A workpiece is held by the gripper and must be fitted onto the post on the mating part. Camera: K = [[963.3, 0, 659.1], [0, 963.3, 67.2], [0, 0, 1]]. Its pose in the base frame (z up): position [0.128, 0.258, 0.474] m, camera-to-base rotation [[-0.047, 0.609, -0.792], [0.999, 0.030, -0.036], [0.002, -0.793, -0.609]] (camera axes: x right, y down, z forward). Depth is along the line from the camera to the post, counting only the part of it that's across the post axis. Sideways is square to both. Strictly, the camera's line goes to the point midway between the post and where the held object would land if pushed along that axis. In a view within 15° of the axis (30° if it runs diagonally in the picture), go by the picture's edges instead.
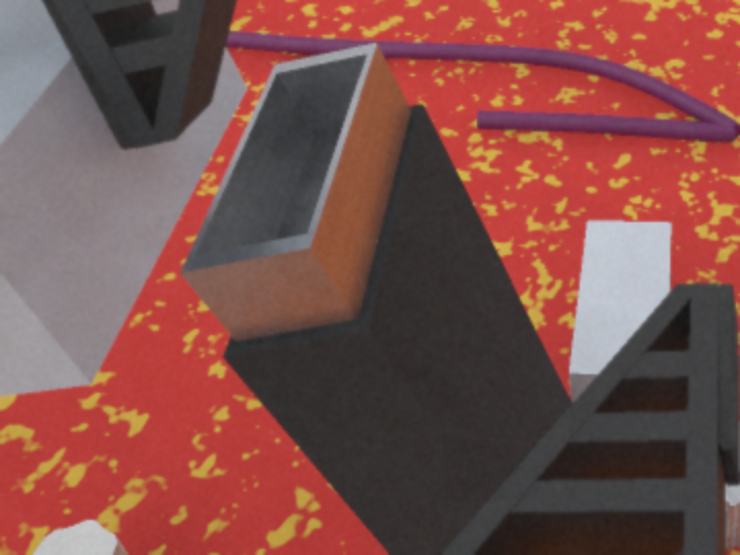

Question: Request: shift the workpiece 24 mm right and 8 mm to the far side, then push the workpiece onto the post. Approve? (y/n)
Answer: No. Tilt the workpiece's back end 4 deg left, pivoting on its leading end. Then make that move, and slide it straight on.
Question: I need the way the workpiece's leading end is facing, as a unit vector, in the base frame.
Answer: [0.02, 0.16, -0.99]
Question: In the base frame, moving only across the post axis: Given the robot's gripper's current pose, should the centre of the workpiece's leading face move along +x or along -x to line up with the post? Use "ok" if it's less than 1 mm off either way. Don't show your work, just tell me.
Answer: -x
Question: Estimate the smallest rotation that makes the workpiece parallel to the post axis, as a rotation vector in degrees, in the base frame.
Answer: [4, 2, 0]
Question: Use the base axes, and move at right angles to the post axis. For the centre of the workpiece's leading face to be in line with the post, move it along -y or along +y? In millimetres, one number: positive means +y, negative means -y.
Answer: 11
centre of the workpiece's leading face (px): (92, 225)
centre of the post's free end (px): (290, 144)
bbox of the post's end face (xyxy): [179, 42, 376, 273]
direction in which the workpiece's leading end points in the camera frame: [0.16, 0.80, 0.58]
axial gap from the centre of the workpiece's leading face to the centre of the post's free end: 10 mm
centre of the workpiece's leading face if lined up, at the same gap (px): (255, 88)
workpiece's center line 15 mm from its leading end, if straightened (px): (11, 132)
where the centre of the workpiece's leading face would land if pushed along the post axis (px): (140, 281)
